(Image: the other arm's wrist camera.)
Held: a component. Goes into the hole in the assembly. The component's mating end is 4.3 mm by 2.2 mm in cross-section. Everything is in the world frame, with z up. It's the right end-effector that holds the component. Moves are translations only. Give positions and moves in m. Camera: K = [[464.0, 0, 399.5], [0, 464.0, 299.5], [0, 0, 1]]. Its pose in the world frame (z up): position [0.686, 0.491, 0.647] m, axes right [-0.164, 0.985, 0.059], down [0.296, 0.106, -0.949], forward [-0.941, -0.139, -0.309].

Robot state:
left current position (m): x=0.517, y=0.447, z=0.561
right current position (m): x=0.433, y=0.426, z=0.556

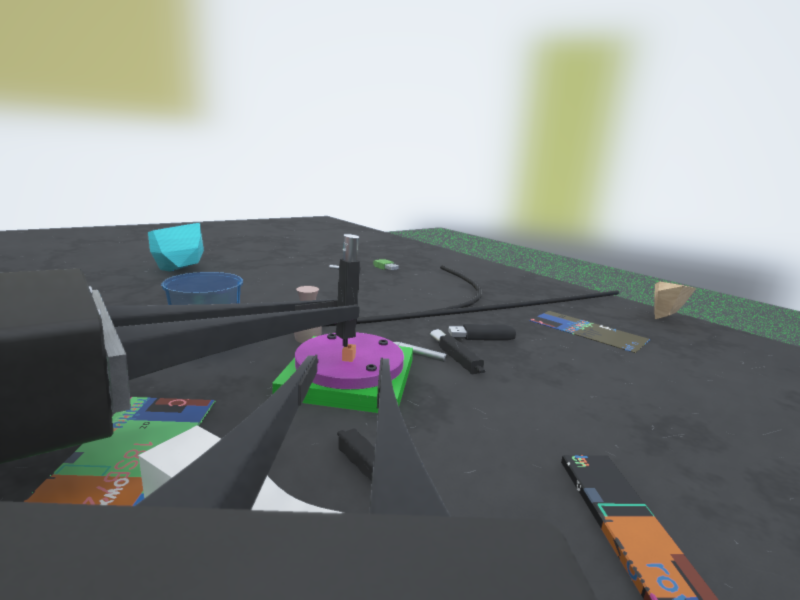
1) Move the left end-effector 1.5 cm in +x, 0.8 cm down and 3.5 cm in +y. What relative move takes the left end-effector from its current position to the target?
x=0.015, y=0.035, z=-0.008
